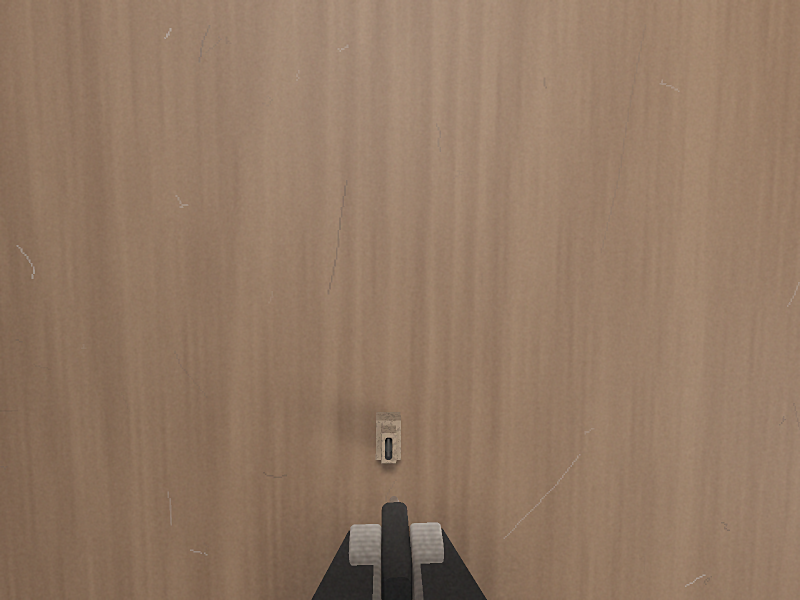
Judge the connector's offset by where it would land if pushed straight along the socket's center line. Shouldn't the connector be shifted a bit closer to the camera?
Yes

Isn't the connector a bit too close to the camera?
No

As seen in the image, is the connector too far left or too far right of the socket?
Too far right

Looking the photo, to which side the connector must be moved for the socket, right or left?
Left

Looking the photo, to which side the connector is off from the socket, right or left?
Right
